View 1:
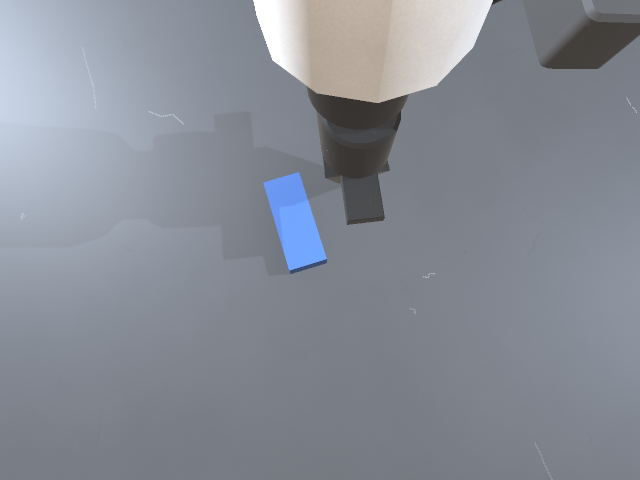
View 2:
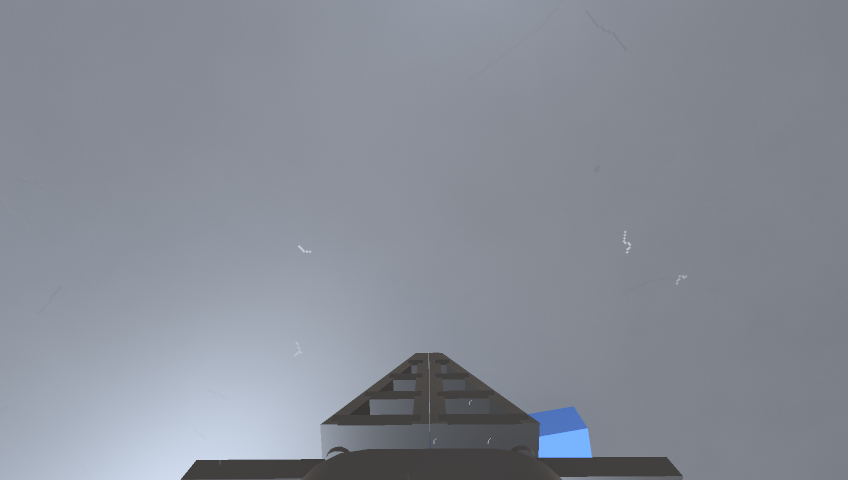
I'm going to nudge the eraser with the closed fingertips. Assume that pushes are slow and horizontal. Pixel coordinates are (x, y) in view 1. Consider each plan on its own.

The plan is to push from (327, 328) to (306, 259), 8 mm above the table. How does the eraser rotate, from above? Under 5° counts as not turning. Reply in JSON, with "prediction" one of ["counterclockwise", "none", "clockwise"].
{"prediction": "none"}

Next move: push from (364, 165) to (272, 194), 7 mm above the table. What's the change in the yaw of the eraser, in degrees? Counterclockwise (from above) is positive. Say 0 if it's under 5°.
40

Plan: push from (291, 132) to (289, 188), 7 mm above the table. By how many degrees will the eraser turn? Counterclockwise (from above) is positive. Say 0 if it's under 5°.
0

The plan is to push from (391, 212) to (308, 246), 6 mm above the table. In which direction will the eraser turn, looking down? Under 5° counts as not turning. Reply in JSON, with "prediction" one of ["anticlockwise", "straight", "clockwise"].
{"prediction": "clockwise"}

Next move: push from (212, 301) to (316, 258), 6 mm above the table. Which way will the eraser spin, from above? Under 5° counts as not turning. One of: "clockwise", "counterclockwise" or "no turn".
counterclockwise

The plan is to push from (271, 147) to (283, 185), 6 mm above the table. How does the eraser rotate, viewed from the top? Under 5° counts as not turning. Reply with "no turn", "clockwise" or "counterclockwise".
no turn

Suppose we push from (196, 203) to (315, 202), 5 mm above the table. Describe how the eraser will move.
It slides, and turns clockwise by about 55° (seen from above).

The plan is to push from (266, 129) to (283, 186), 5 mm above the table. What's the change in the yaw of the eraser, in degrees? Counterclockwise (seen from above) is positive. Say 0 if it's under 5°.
0

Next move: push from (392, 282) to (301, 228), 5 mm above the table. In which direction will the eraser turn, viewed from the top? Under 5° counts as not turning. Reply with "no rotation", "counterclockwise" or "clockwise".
clockwise

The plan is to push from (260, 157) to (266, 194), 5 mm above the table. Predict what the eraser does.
It slides, and turns counterclockwise by about 5° (seen from above).

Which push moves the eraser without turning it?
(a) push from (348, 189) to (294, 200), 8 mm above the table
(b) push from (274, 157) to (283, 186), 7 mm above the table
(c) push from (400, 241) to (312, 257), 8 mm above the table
(b)
